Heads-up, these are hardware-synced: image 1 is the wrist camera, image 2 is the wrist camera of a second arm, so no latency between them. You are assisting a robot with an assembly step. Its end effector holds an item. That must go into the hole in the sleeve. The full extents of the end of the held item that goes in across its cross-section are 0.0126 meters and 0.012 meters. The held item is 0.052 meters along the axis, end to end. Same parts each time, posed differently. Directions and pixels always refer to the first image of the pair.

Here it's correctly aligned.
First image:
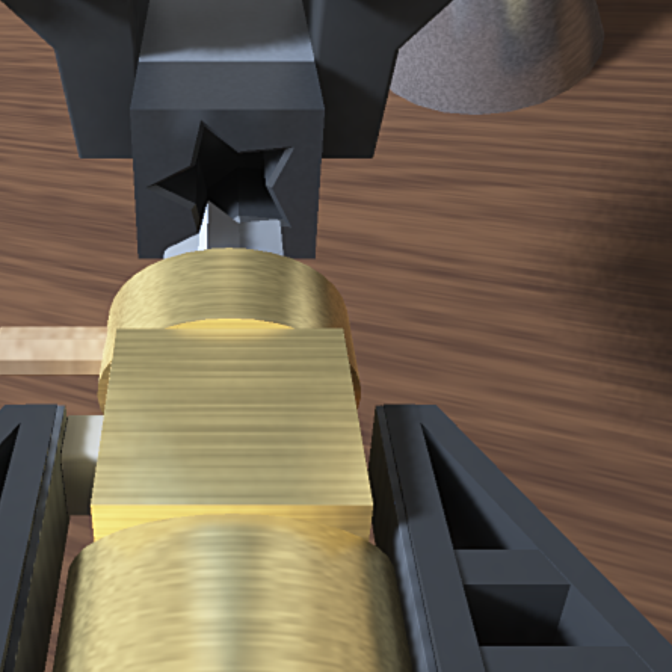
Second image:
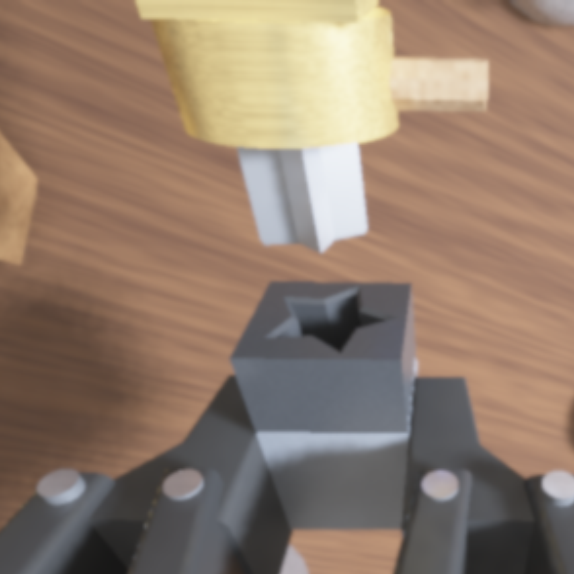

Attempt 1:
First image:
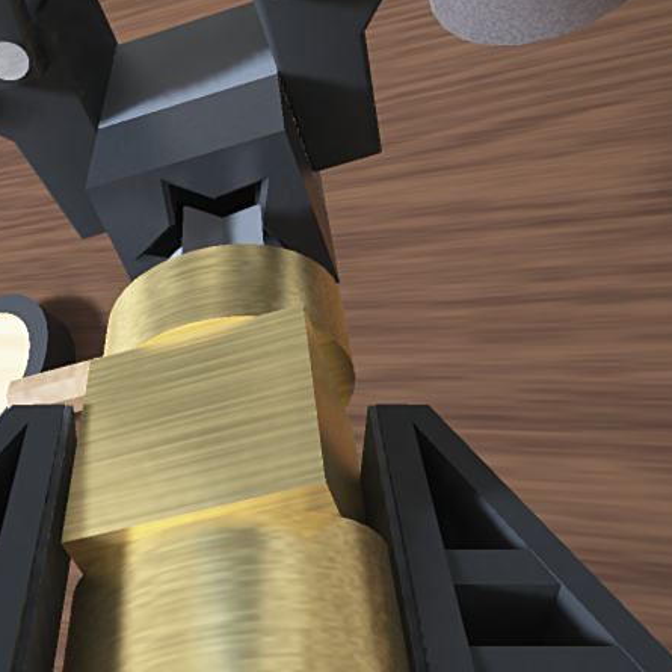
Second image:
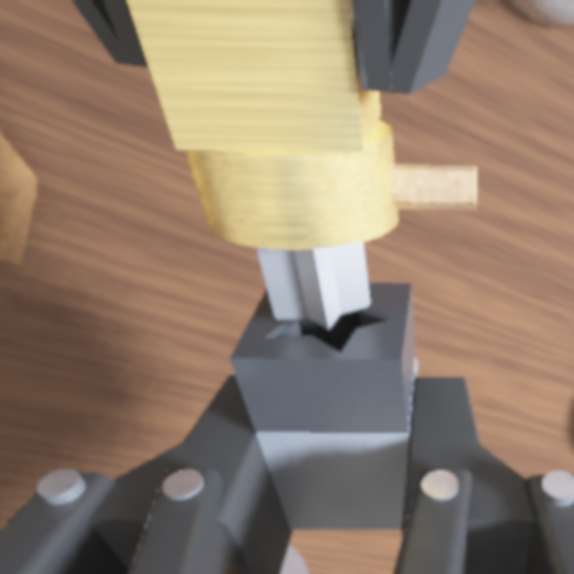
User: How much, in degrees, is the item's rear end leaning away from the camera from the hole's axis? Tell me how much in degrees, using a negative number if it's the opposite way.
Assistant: 0
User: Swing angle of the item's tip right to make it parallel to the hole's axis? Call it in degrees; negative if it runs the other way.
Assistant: 0
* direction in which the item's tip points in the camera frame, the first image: [-0.01, -0.51, 0.86]
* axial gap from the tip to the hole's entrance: 2 mm

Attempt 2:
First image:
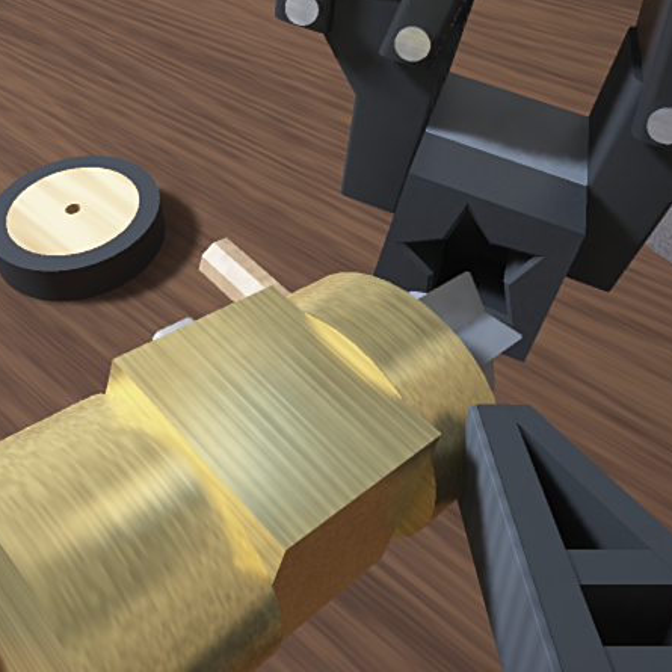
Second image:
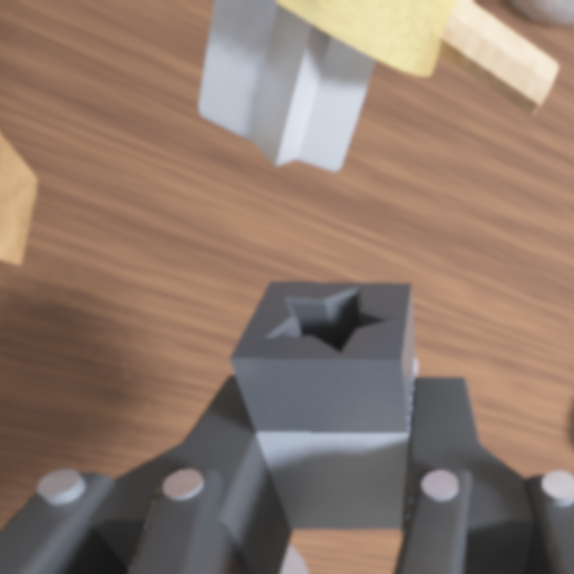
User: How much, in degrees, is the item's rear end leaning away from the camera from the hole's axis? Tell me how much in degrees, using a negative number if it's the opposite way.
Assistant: -4
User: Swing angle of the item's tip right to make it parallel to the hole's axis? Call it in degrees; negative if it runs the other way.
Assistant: -27
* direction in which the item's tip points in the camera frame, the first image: [0.73, -0.22, 0.65]
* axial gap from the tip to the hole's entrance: 24 mm
